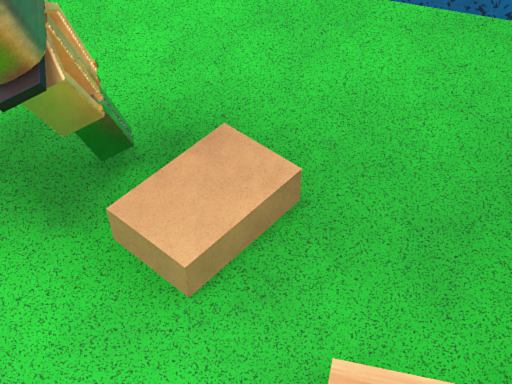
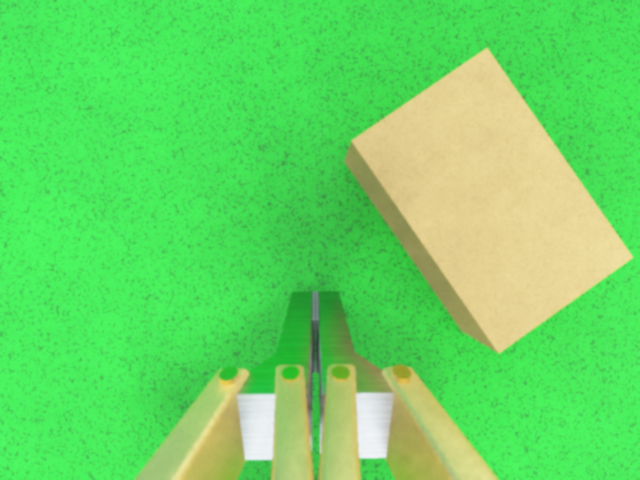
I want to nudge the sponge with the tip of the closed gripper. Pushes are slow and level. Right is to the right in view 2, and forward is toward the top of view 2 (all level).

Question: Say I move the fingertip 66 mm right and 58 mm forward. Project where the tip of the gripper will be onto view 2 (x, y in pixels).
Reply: (474, 173)

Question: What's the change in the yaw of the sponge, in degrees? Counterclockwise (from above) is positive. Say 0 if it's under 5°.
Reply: -32
